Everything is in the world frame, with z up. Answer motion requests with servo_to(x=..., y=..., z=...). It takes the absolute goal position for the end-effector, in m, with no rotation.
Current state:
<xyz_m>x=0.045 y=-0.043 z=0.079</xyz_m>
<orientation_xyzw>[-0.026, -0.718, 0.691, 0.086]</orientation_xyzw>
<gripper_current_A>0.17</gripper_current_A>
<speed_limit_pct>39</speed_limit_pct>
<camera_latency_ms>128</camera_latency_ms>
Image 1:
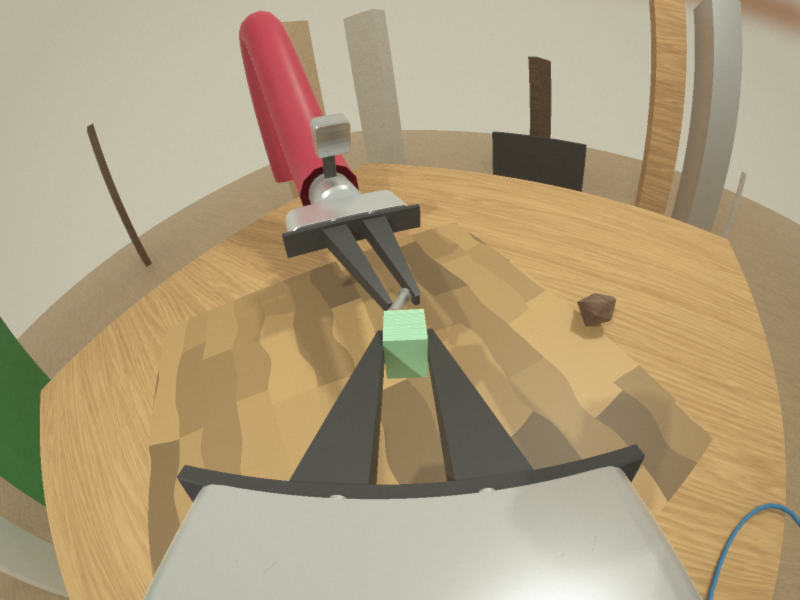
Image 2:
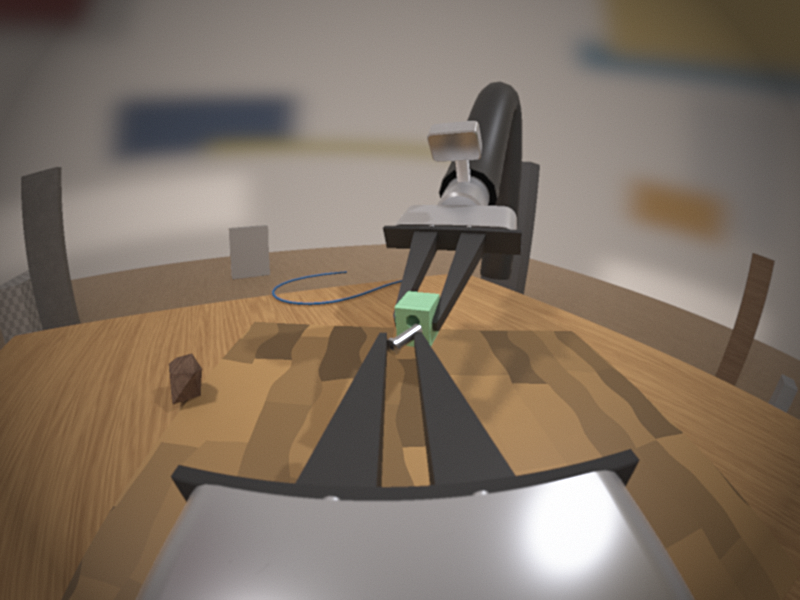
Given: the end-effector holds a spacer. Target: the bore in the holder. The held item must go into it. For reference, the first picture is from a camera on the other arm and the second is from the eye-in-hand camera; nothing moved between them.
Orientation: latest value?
[-0.026, -0.718, 0.691, 0.086]
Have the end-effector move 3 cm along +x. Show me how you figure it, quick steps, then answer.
Now at x=0.045 y=-0.043 z=0.079
Move by x=0.030 y=0.000 z=0.000
x: 0.045 + 0.030 = 0.075
y: -0.043 + 0.000 = -0.043
z: 0.079 + 0.000 = 0.079
Final answer: servo_to(x=0.075, y=-0.043, z=0.079)
